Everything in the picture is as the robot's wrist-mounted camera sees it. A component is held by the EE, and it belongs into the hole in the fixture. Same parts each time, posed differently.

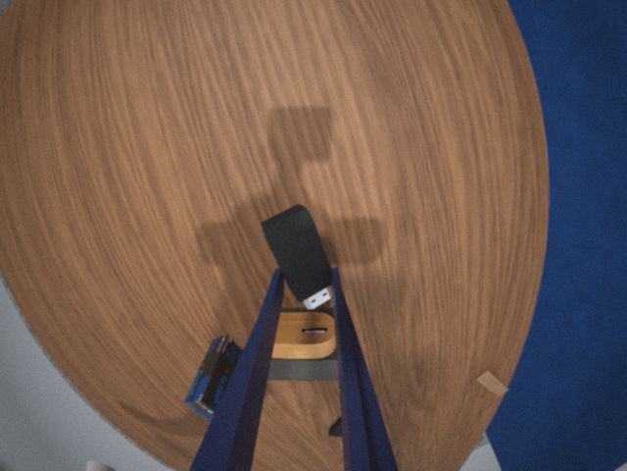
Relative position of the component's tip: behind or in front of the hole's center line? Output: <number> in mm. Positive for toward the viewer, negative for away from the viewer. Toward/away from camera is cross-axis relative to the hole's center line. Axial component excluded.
7.8

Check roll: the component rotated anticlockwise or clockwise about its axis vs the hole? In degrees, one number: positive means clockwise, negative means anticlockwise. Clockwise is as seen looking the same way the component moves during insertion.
-25.1

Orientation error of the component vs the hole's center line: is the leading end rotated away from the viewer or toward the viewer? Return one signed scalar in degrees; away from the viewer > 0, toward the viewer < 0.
7.5

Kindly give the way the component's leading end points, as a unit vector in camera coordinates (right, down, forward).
[0.32, 0.85, 0.42]

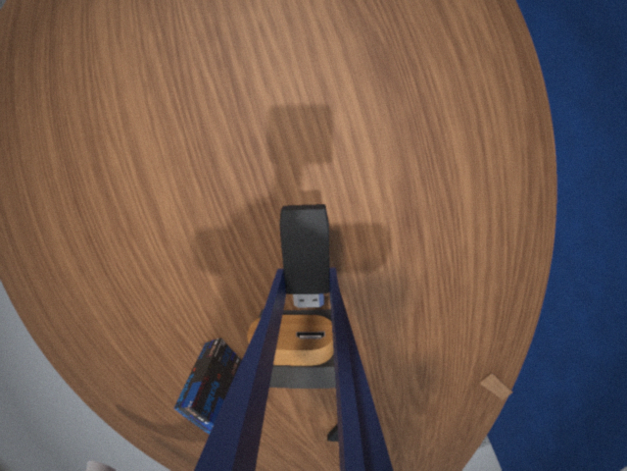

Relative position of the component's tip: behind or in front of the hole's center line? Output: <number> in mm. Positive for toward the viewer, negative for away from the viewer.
0.0

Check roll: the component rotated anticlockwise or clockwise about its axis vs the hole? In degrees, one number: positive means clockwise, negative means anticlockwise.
0.0

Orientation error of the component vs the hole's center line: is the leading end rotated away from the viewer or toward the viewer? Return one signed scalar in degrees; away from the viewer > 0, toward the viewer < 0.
0.0

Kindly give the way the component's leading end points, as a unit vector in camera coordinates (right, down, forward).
[0.04, 0.95, 0.32]
